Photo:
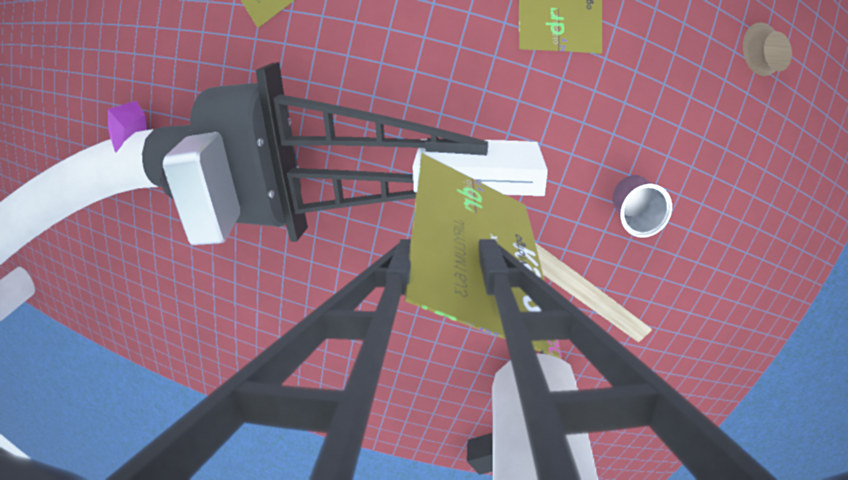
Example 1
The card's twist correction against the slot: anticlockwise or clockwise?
The twist correction is anticlockwise.
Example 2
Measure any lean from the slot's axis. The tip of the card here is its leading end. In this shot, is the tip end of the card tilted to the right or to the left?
It's tilted to the left.
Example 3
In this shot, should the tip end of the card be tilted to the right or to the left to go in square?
It should be tilted to the right.
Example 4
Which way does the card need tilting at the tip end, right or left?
Right
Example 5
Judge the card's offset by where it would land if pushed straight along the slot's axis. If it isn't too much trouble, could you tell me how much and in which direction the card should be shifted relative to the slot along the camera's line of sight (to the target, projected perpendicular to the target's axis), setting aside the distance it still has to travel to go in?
13 mm away from the camera
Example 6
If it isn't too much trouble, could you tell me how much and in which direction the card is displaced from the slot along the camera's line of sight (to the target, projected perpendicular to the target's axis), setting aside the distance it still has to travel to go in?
13 mm toward the camera
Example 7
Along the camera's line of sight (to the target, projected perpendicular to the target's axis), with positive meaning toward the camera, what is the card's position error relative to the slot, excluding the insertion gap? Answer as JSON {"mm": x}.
{"mm": 13}
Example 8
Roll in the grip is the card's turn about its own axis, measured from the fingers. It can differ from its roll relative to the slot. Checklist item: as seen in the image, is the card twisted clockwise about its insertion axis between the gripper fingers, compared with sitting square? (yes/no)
Yes
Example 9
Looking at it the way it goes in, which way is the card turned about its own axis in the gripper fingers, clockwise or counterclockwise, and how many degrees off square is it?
30° clockwise
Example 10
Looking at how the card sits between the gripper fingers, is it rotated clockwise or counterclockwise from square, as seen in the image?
Clockwise
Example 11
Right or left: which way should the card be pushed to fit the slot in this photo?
It should be pushed to the right.
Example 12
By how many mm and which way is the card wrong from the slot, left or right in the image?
2 mm left
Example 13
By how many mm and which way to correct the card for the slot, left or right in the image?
2 mm right
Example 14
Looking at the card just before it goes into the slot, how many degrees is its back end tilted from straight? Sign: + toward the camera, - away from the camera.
-4°
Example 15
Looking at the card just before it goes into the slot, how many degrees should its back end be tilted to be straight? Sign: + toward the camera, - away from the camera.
+4°
